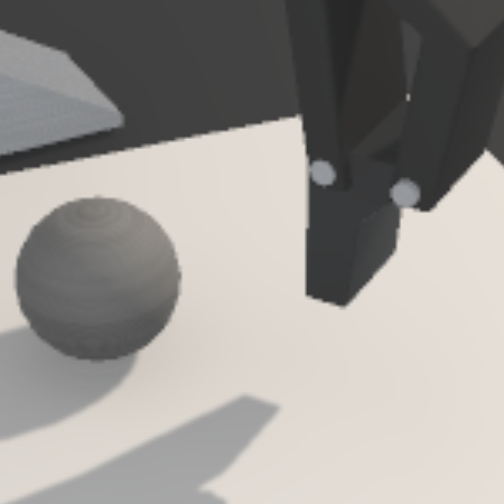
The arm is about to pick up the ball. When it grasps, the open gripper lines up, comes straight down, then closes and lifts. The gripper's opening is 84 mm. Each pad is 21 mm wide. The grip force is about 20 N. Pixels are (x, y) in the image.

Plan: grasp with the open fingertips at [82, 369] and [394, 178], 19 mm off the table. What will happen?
A finger catches its edge, and pushes it aside.
